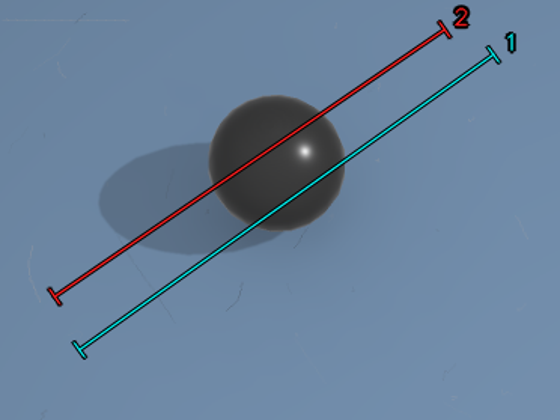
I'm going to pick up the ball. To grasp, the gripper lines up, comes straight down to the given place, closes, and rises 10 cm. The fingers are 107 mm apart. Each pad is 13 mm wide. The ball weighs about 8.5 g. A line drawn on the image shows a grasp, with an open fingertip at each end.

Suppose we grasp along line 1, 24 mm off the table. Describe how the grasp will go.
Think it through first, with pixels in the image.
Open fingertips: [79, 349] and [493, 54]
Way in: clear.
The fingers overlap it by 4 mm from their tips.
They meet a corner or a slope.
That's too steep for friction to hold.
Answer: It slips out of the fingers as they lift.
